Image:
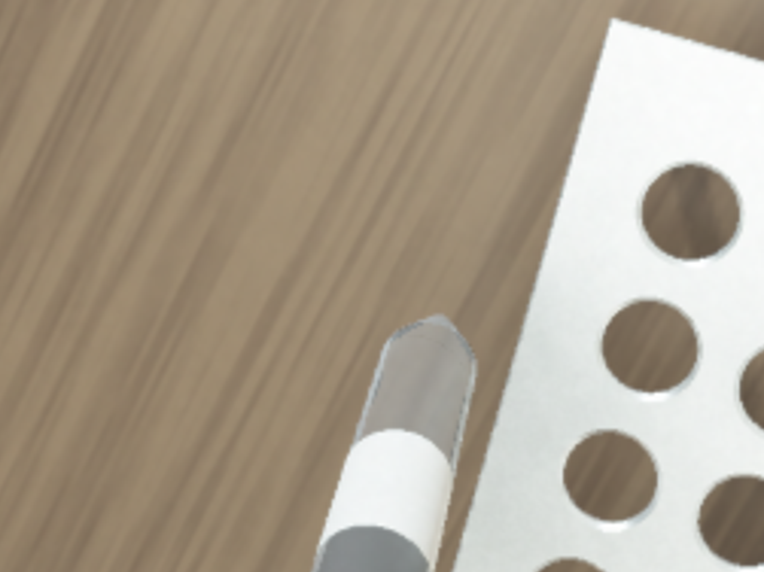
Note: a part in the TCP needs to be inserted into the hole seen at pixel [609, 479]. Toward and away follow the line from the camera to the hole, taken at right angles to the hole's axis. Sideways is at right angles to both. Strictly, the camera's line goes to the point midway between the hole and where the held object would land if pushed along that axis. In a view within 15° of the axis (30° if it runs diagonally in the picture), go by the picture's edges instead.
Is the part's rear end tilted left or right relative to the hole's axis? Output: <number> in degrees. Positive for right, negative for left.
+11

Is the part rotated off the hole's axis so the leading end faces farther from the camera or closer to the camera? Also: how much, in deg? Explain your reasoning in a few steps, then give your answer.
If it were straight, the part would be seen about 17° from end-on
It's seen about 29° from end-on
Its rear end leans 29 - 17 = 12° farther from the camera, so its leading end points closer to the camera
So: 12 degrees closer

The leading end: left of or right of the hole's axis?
Left

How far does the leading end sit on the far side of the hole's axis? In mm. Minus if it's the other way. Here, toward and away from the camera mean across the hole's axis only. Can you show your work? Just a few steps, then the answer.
Leading end at (439, 324), hole at (609, 479)
Gap along the axis ≈ 23.9 mm
Pushed straight in, it lands at (473, 288)
Its miss has a component of 93.3 px closer to the camera
Scale that way ≈ 6.65 px/mm
Offset = 93.3 / 6.65 = 14.0 mm
So: -14.0

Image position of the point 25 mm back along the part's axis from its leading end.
(412, 423)

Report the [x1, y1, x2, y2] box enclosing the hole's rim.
[562, 433, 656, 525]

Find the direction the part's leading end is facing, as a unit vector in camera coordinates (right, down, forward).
[0.12, -0.41, 0.91]

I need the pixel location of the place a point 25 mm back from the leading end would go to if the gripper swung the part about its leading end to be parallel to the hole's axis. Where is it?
(395, 371)

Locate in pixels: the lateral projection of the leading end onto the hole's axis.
(588, 534)
